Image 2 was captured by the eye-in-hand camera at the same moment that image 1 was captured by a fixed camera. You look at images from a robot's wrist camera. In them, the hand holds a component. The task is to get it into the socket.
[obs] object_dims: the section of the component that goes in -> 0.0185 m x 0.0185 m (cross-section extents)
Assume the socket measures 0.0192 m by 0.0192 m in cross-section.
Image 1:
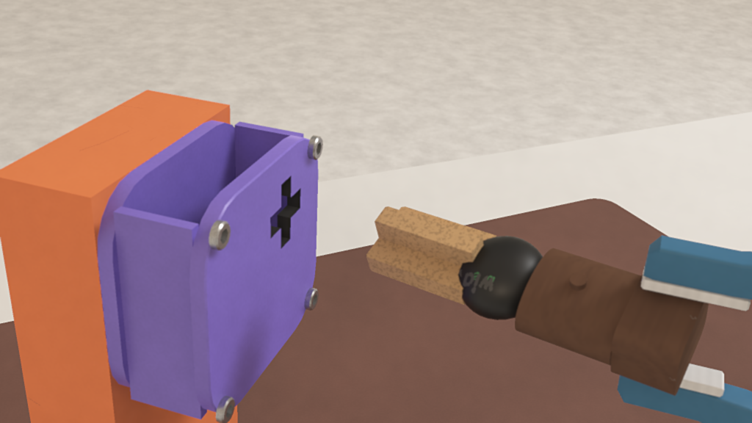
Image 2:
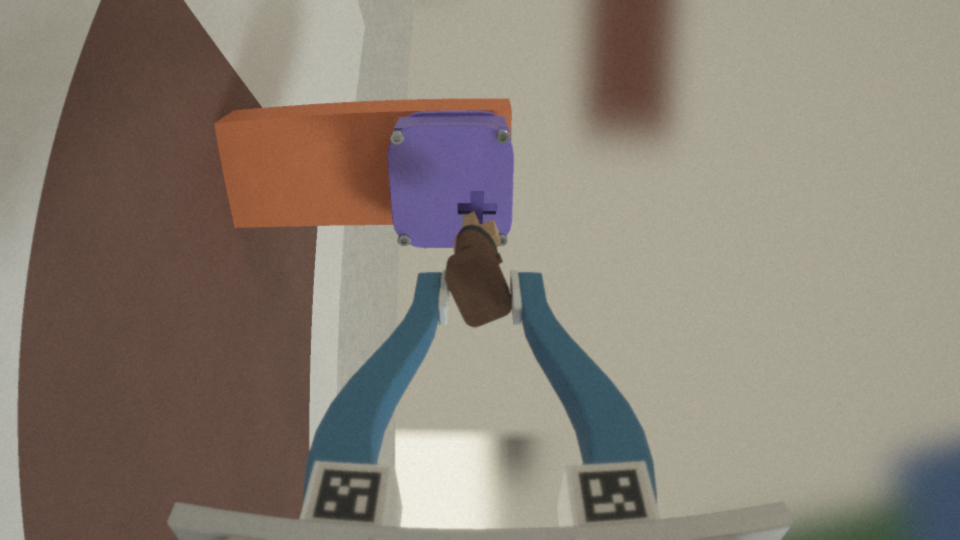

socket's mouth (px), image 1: [286, 212]
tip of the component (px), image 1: [385, 237]
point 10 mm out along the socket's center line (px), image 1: [320, 220]
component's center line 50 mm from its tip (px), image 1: [570, 300]
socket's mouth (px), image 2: [476, 208]
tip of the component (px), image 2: [476, 232]
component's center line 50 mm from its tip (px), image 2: [477, 265]
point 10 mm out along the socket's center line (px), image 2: [476, 217]
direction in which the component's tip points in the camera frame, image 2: [-0.01, -0.31, 0.95]
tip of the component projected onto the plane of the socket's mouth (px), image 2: [477, 205]
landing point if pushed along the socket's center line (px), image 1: [283, 215]
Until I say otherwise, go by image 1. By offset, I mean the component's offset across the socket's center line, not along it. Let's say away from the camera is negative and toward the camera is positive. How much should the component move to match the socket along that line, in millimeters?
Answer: -1.5 mm
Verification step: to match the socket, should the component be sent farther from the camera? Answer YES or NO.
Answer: YES
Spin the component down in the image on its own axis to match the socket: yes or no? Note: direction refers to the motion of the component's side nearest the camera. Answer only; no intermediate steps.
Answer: no
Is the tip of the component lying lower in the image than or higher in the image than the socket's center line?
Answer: lower
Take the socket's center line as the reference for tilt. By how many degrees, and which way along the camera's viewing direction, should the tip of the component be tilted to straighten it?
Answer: 12° toward the camera
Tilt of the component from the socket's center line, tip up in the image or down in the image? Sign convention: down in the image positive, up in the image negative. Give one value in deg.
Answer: -6
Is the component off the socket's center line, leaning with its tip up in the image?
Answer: yes
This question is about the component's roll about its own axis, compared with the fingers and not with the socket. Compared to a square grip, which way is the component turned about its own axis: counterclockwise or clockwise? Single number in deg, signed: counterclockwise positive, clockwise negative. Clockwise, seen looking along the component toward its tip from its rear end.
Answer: +23
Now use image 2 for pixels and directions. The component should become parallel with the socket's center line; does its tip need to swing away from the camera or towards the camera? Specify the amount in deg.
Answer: towards, 13 deg
